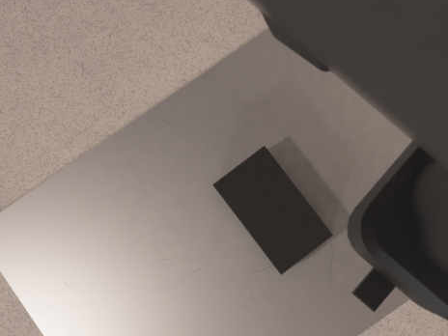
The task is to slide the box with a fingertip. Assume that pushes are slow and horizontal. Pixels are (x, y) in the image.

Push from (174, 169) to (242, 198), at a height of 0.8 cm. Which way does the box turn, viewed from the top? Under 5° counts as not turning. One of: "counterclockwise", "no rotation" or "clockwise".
no rotation
